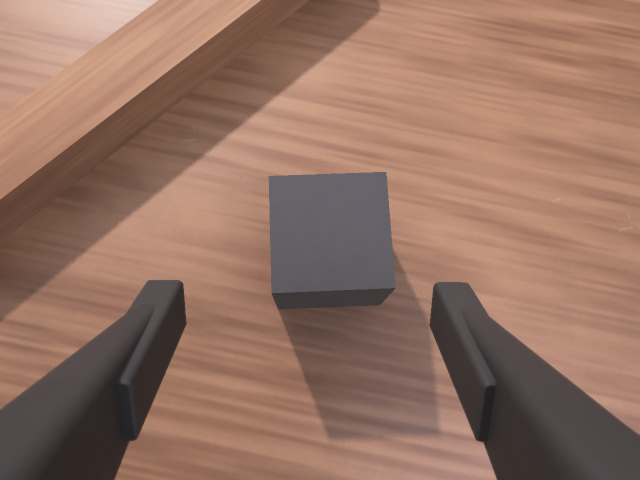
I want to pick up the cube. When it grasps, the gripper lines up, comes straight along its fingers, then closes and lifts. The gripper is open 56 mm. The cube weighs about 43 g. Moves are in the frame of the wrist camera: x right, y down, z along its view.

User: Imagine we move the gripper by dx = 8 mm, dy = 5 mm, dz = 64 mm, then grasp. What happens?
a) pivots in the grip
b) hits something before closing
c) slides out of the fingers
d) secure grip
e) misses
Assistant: d

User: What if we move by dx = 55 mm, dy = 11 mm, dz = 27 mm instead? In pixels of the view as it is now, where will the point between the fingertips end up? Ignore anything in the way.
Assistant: [509, 330]

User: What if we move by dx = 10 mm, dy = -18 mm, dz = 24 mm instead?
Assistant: [349, 226]
